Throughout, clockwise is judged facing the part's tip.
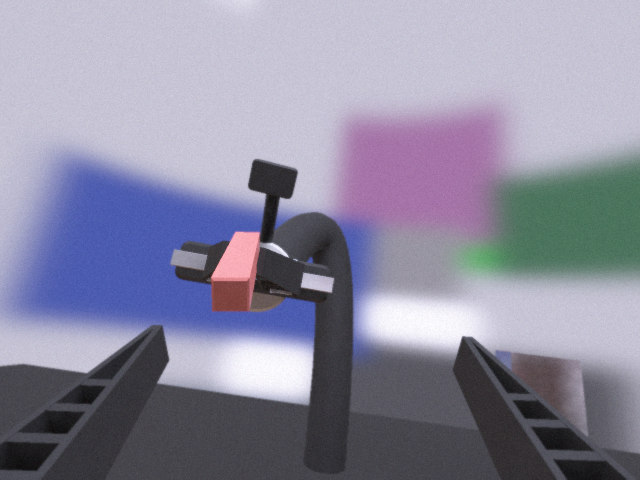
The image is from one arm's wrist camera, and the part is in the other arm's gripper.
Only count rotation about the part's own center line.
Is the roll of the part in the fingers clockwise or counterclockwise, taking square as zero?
Counterclockwise

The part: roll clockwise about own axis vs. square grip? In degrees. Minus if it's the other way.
-8.8
